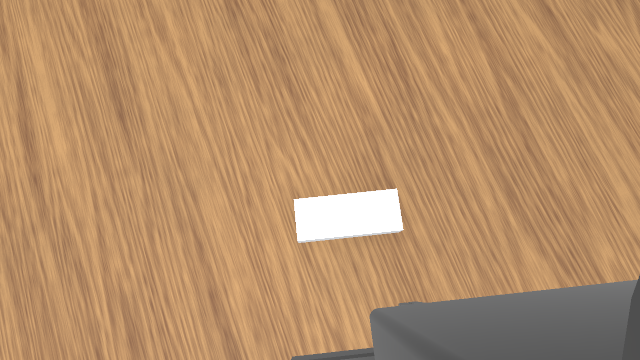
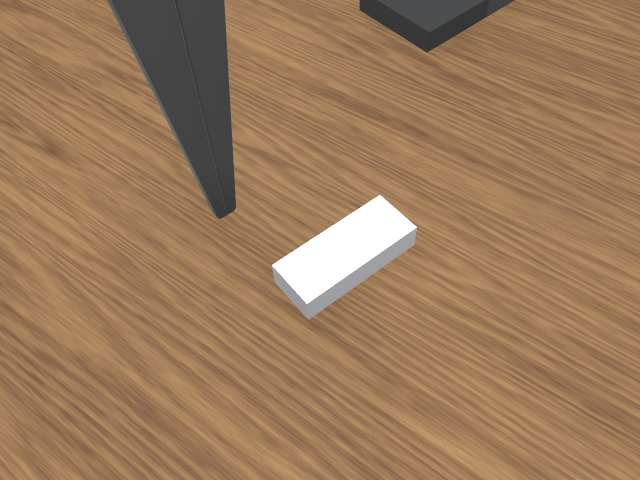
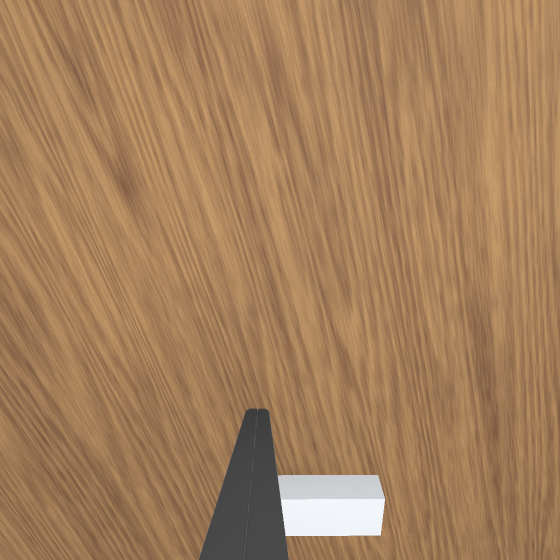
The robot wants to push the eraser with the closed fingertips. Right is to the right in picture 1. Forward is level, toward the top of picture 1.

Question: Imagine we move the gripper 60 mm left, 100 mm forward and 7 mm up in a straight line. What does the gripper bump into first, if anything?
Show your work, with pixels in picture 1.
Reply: Path of the gripper's tip: (407, 307) to (287, 111)
Height above the table: 5 mm to 12 mm
After 39 mm, a finger hits the eraser at (373, 232).
Answer: The eraser
